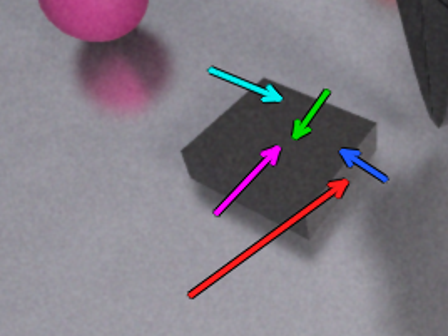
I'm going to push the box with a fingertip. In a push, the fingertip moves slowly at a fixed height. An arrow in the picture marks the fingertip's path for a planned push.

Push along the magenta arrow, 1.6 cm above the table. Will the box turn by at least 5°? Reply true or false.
false
